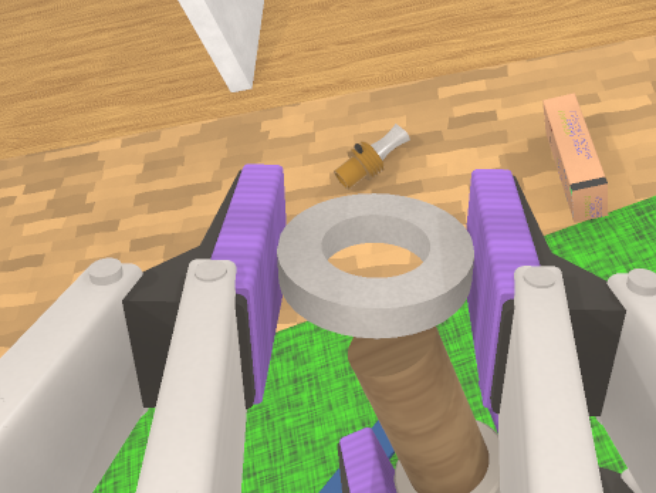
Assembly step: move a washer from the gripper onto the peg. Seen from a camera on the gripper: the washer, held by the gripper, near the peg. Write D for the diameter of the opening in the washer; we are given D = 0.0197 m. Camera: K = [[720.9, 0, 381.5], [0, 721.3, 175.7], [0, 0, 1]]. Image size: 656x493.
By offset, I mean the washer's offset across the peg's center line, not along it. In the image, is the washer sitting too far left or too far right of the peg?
Right

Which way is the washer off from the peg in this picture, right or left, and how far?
Right, 2.5 mm

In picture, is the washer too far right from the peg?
Yes

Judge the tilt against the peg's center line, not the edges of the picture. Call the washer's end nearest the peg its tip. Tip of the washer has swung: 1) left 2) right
1

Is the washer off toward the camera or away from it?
away

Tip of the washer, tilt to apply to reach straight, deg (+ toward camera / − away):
6.8°

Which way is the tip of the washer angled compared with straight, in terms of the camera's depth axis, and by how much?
Away from the camera, 6.8°

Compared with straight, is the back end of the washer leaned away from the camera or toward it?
Toward the camera
